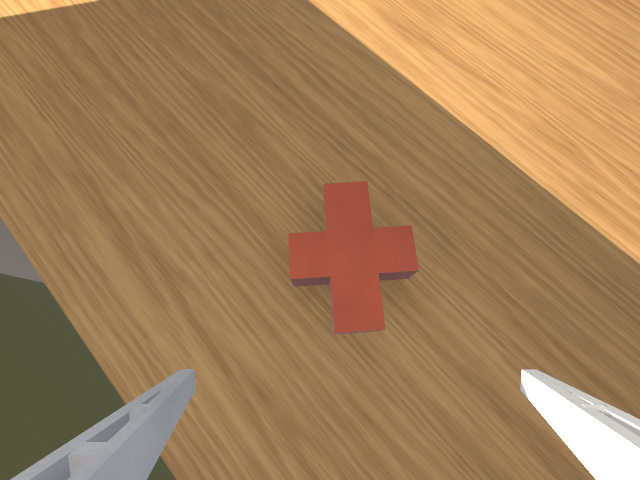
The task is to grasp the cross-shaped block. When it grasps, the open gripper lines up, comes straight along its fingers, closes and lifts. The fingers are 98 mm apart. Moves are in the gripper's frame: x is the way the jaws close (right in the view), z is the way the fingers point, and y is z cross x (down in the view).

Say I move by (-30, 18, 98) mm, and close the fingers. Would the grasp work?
No
